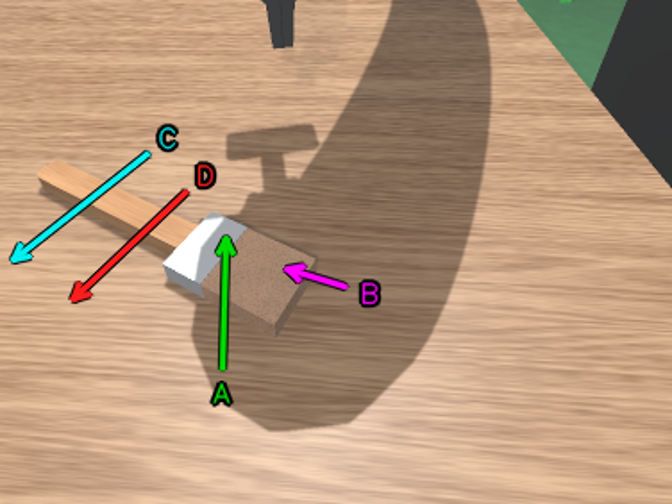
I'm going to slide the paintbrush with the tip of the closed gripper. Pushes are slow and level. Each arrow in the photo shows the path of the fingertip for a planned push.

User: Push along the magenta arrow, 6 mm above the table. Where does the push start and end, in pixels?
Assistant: From (345, 286) to (287, 269)

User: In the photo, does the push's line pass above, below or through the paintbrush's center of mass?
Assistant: Through it

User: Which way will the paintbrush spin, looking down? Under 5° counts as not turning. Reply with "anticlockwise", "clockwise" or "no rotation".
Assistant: no rotation
